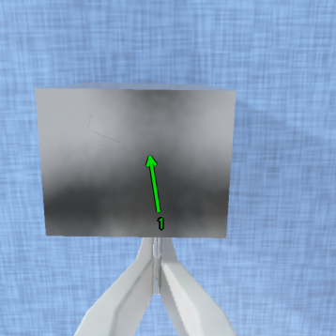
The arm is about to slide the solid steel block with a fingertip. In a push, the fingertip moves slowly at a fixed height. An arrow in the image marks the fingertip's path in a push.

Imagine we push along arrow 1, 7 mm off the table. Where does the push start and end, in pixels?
From (158, 211) to (150, 157)

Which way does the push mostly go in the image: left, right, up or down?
up

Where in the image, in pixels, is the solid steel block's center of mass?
(141, 144)

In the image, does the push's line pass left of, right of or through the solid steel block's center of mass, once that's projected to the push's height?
Through it

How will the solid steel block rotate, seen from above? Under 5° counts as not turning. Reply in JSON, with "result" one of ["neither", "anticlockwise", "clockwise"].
{"result": "neither"}
